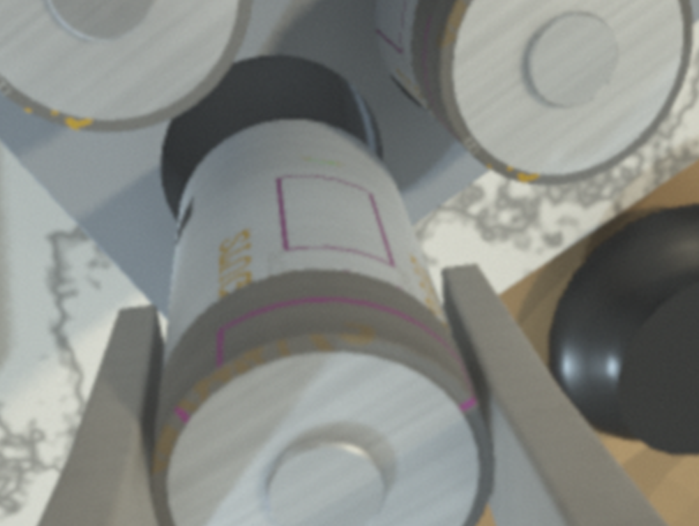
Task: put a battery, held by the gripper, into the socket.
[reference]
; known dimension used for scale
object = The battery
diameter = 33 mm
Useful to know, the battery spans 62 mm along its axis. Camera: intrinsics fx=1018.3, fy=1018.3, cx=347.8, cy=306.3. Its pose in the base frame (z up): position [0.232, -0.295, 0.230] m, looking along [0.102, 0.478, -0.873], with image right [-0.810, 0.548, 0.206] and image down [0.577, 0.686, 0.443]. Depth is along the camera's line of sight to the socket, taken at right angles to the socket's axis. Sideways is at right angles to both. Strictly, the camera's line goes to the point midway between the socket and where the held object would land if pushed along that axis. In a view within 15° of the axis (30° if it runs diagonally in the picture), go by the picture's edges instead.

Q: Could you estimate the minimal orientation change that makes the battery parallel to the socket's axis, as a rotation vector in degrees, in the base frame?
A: [-2, -6, 0]

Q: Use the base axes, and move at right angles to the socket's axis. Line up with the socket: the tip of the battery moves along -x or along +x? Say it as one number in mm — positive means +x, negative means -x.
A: -3

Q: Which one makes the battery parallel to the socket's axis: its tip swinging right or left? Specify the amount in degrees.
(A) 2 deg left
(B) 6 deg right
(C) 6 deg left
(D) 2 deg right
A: C

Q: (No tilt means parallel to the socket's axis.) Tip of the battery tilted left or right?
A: Right

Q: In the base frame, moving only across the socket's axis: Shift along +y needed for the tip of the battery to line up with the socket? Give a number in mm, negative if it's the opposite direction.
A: -6

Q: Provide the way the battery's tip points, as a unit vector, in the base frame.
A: [-0.10, 0.04, -0.99]

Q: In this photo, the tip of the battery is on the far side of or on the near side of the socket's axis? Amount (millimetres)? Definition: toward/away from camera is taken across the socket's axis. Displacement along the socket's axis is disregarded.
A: 6 mm to the far side

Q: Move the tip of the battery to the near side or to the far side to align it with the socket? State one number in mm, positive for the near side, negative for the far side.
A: 6

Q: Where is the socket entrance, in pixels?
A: [274, 167]

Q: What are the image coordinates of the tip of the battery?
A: [291, 226]

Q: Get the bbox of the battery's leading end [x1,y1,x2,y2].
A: [179, 119, 401, 324]

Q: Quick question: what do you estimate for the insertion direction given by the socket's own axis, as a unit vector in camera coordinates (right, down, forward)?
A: [-0.21, -0.44, 0.87]

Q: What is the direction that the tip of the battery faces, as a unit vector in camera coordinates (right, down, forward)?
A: [-0.10, -0.47, 0.88]
